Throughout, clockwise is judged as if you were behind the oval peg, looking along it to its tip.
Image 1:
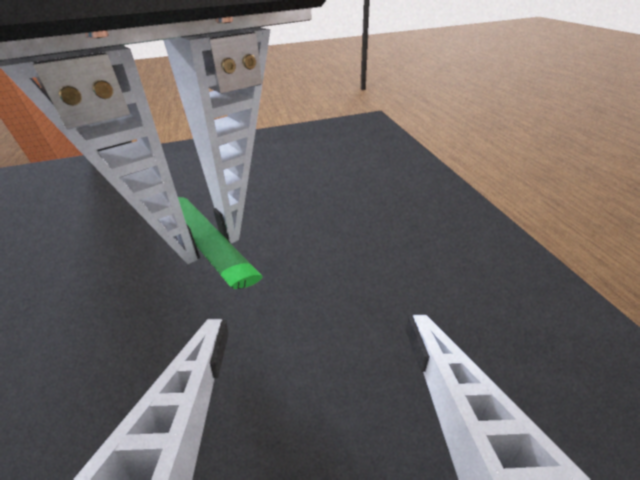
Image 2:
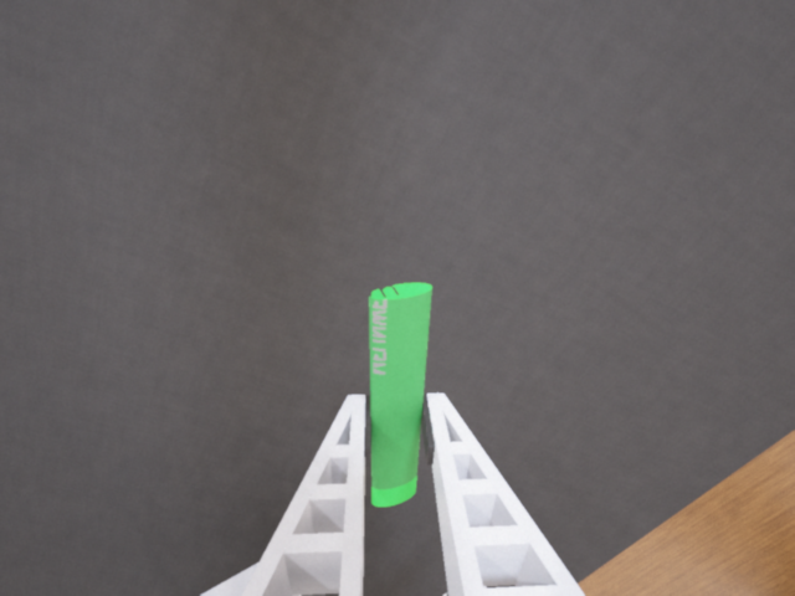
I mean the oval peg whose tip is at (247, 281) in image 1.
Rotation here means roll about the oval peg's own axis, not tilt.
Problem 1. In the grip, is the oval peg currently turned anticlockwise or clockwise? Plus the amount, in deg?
Anticlockwise, 16 deg
